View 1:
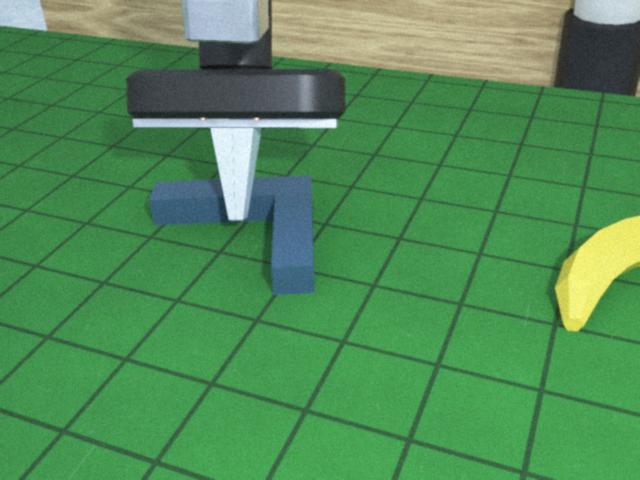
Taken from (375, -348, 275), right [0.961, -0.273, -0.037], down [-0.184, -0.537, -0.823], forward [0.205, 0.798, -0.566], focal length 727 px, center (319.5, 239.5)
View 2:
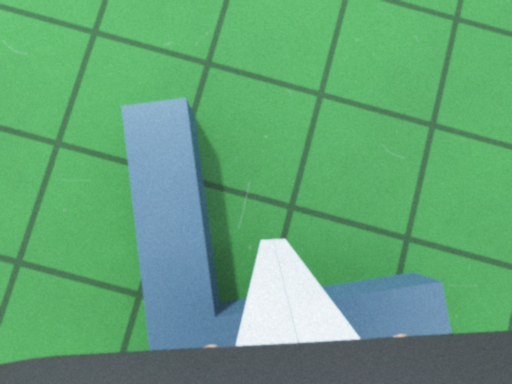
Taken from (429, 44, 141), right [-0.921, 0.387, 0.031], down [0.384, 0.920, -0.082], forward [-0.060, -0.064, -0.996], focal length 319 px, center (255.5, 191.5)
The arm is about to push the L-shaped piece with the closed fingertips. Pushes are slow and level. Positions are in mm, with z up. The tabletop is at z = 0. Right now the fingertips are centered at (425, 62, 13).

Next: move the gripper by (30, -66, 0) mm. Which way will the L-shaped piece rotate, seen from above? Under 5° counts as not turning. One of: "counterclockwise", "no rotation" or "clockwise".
counterclockwise
